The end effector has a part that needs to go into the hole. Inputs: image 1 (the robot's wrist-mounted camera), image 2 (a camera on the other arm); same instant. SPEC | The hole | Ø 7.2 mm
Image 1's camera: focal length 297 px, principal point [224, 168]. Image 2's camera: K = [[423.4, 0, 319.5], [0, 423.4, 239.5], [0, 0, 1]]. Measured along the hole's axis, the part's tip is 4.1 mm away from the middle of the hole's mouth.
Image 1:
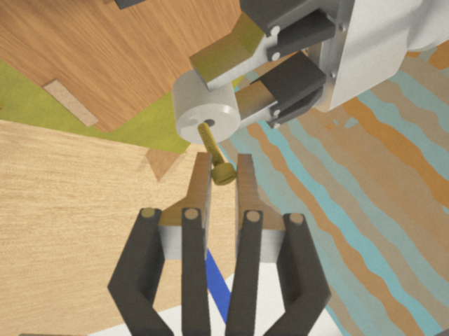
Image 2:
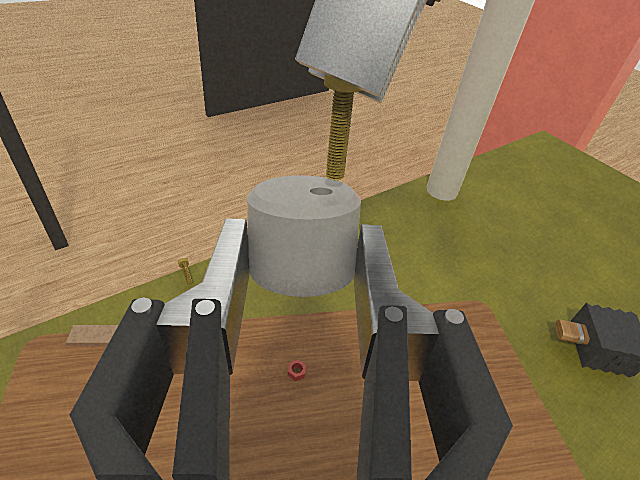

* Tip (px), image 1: [202, 126]
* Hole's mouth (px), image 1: [208, 123]
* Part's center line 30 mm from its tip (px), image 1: [223, 173]
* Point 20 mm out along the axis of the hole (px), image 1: [214, 155]
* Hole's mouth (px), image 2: [321, 191]
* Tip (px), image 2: [334, 176]
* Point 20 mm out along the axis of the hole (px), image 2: [324, 126]
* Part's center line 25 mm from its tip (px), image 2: [343, 97]
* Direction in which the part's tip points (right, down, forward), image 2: [-0.07, 0.80, 0.60]
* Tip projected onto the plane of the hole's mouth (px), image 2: [334, 188]
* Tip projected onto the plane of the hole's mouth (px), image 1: [201, 120]

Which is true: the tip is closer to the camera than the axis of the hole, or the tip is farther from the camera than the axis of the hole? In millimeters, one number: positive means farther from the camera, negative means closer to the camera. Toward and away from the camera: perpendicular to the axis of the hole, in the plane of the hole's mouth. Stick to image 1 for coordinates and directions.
-3.8

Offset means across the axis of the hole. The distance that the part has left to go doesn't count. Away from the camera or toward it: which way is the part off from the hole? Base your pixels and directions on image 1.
toward

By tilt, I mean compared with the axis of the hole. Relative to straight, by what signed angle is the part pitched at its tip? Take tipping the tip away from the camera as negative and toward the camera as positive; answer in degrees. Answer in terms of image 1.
-3°

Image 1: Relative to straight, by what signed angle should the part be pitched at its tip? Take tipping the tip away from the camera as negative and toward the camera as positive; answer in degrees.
+3°

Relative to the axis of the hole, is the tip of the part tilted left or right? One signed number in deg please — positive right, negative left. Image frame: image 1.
-11

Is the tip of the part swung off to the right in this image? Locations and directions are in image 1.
No.

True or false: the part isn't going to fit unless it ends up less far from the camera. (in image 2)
True

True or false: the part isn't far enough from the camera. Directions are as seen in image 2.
False

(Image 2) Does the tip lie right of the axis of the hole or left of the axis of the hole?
Right

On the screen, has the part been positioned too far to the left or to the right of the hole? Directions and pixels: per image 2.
It has been positioned too far to the right.
